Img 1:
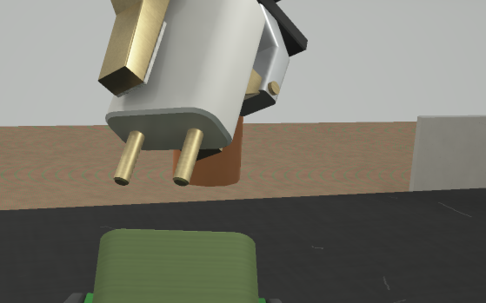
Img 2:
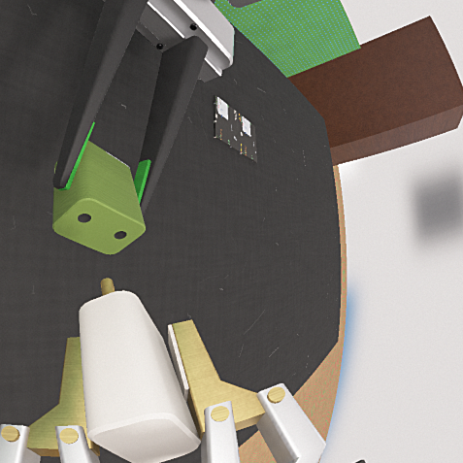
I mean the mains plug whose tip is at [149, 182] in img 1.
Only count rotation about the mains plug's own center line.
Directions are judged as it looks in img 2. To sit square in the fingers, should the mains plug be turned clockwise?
yes
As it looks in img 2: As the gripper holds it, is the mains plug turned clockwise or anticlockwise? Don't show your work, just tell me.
anticlockwise
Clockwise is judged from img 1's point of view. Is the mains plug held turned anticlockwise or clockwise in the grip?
clockwise
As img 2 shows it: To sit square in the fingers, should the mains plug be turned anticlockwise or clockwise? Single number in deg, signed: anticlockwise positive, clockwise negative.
-16
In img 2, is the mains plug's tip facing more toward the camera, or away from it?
away
